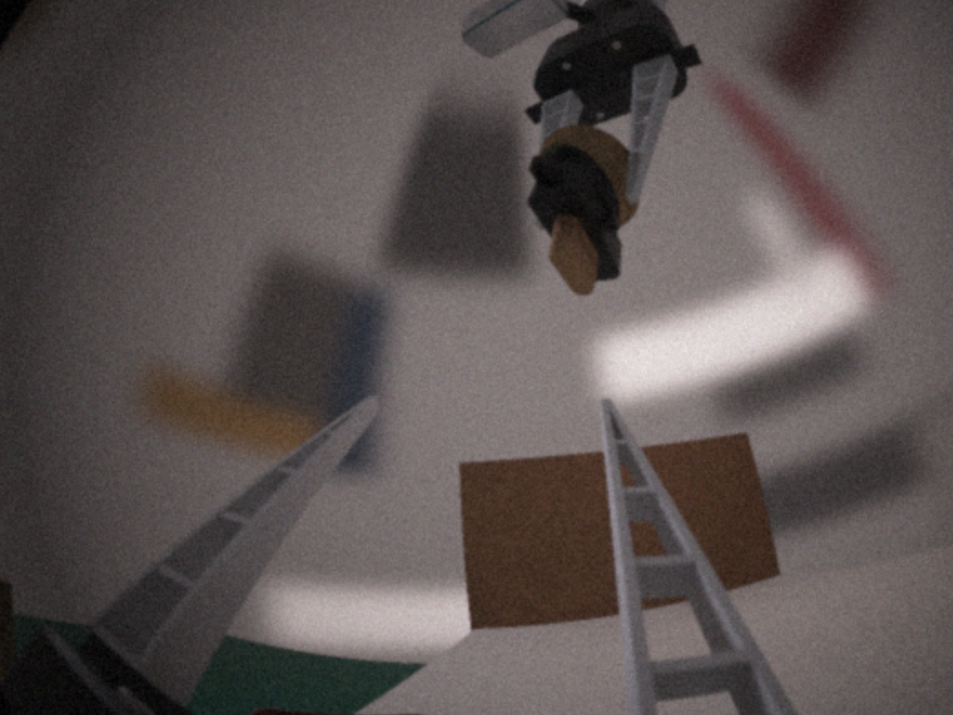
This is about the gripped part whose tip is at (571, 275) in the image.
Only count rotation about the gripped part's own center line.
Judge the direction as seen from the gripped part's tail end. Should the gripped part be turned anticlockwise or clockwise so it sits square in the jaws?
clockwise

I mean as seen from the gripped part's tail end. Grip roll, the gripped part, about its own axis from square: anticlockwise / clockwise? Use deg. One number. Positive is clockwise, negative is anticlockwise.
-8
